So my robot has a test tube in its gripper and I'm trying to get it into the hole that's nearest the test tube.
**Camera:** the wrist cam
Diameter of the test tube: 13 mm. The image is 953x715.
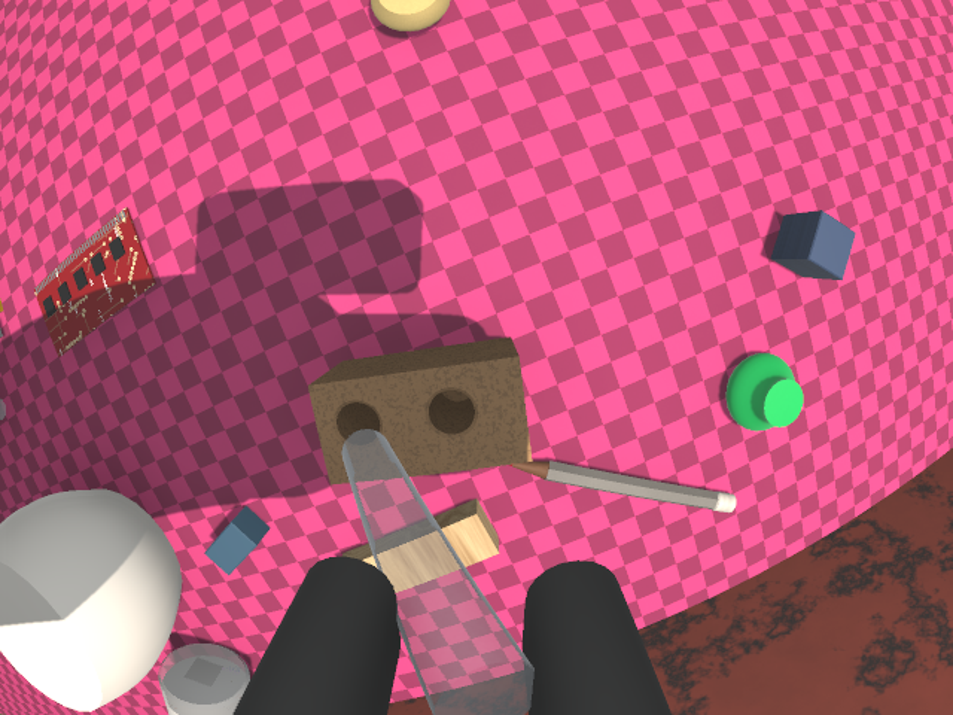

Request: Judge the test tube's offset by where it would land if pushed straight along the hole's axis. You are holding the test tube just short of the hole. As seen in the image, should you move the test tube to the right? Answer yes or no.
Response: No
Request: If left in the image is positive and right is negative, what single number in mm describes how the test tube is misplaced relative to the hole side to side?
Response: -7.8 mm
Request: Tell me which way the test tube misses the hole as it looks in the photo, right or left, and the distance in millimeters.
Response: Right, 7.8 millimeters
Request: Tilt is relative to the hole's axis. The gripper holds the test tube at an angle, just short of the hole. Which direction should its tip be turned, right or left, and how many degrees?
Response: Right, 21 degrees
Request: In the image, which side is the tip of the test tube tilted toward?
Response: Left
